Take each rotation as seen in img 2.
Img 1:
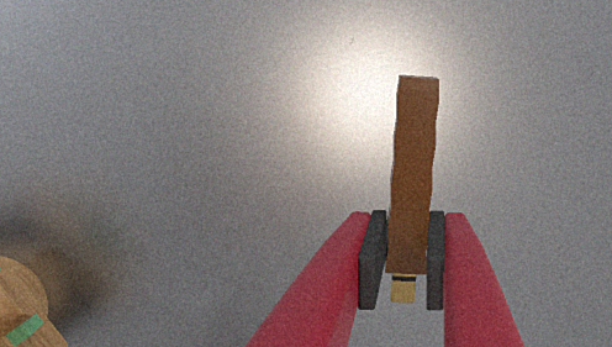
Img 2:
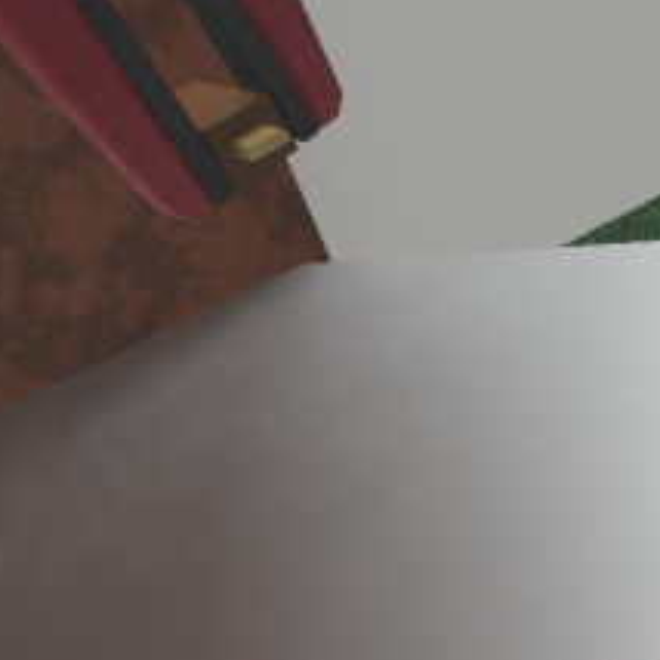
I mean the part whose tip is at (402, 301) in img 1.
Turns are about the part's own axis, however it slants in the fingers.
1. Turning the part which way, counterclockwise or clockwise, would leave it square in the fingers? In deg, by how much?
5.6° counterclockwise
